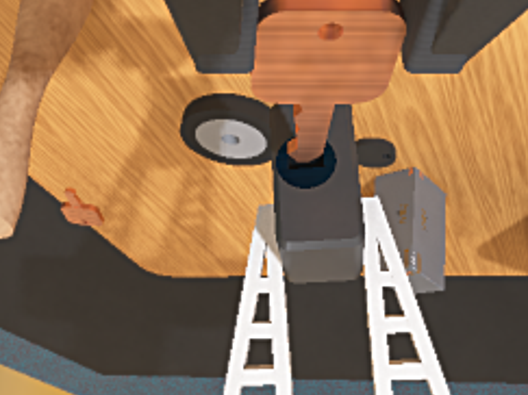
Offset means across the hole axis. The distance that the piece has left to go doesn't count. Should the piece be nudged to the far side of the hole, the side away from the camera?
Yes
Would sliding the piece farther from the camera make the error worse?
No
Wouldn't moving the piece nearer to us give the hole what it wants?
No
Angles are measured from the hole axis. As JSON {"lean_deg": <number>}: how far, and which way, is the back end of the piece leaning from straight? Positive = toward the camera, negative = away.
{"lean_deg": -6}
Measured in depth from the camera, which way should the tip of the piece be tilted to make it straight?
Away from the camera
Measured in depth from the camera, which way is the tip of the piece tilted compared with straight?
Toward the camera
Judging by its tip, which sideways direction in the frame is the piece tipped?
Left
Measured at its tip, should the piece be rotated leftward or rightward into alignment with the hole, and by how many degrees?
Rightward, 10°
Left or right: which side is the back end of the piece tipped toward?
Right
